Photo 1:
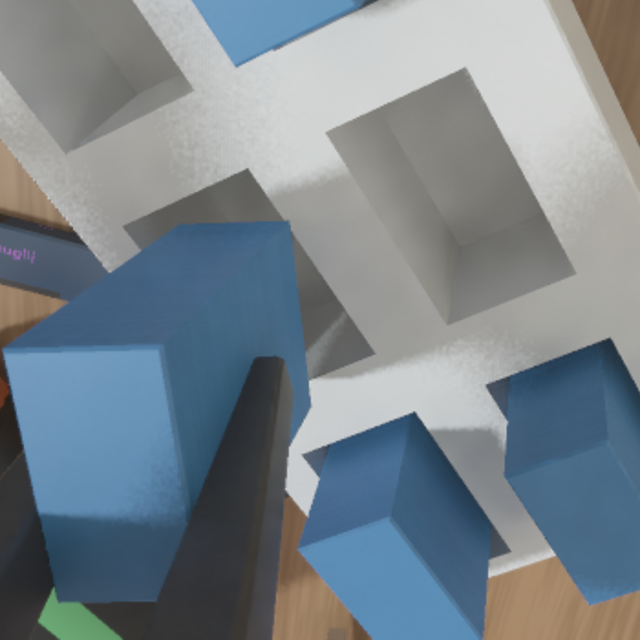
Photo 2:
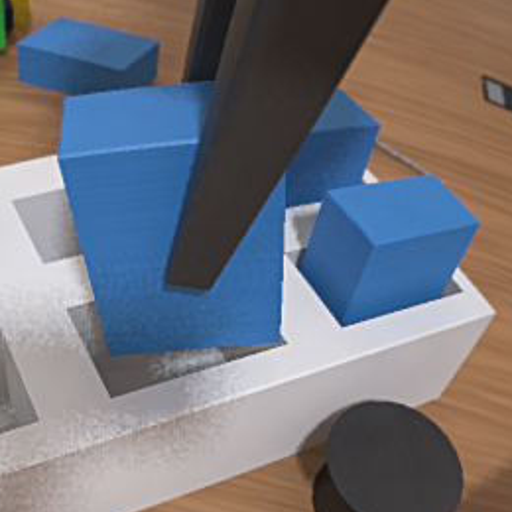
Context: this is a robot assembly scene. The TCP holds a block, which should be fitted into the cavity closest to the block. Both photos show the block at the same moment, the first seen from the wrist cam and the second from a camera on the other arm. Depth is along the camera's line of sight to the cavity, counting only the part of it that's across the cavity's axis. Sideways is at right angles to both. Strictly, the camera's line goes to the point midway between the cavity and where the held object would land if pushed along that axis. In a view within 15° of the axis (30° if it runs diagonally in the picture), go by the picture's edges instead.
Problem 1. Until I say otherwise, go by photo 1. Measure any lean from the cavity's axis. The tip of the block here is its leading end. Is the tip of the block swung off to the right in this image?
Yes.
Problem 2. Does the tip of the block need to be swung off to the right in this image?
No.
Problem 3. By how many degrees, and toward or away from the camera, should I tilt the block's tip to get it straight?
10 degrees, toward the camera.
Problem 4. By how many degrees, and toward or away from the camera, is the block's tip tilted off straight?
10 degrees, away from the camera.
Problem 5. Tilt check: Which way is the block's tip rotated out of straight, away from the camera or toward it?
The tip is rotated 10° away from the camera.
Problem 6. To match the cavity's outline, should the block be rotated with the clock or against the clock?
against
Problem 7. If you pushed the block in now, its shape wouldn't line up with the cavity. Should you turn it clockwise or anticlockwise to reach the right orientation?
Turn it anticlockwise.
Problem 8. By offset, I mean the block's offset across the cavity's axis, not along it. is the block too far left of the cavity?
no
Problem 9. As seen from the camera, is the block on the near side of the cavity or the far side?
far
